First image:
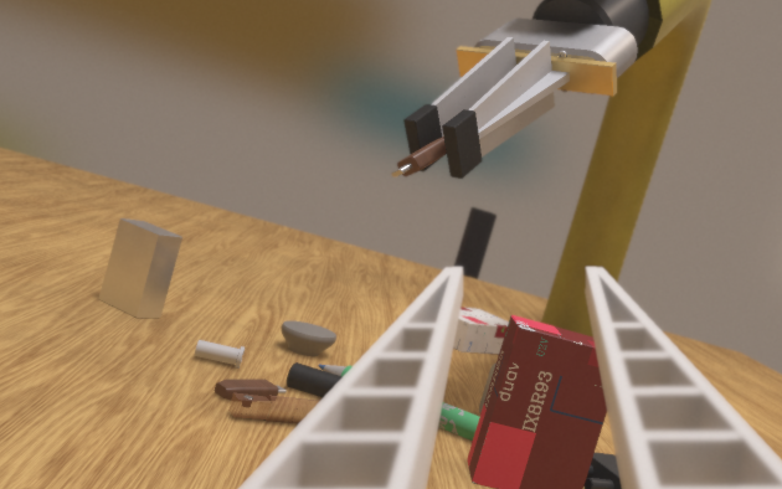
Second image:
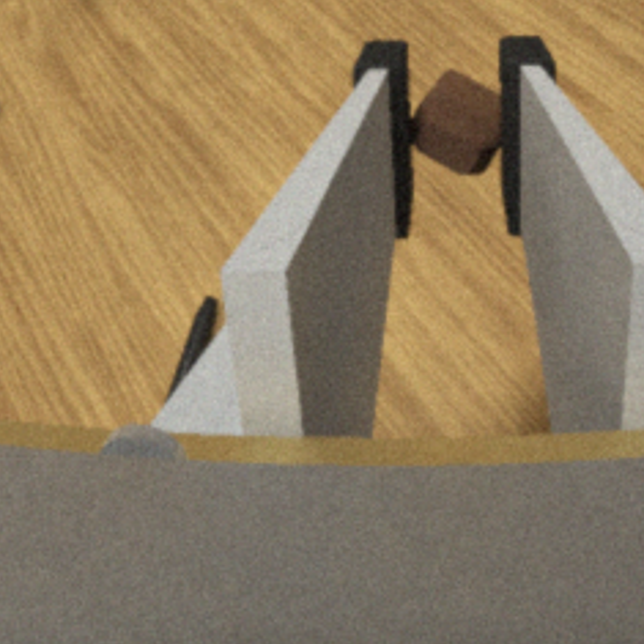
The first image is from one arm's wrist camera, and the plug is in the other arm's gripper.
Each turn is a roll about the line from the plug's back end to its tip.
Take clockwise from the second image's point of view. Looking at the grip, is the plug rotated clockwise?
yes
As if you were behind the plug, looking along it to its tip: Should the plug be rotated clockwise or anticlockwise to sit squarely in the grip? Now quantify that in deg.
29 deg anticlockwise
